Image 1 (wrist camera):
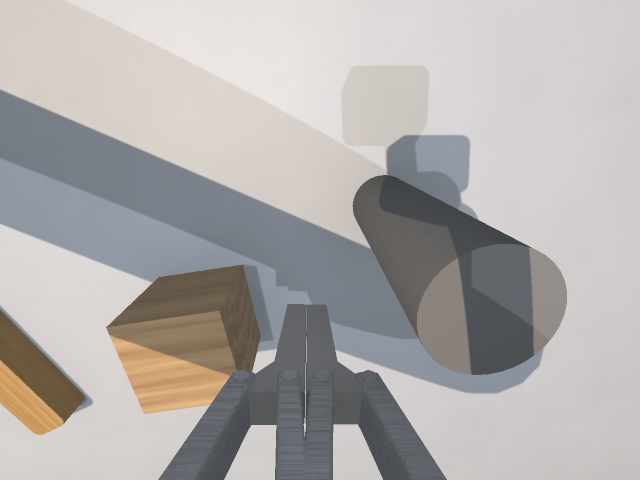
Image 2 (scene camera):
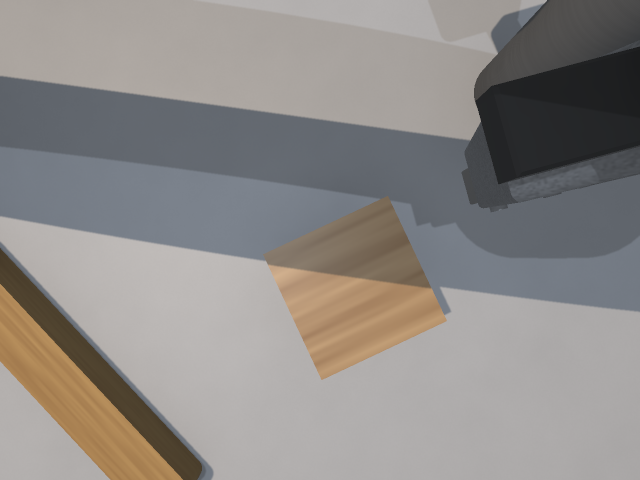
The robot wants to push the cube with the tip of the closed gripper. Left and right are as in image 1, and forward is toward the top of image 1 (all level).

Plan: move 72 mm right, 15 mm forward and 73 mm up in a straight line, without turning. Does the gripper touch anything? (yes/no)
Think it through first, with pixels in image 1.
Path of the gripper's tip: (306, 316) to (598, 426)
Height above the table: 50 mm to 123 mm
Nothing is in the way.
Answer: no
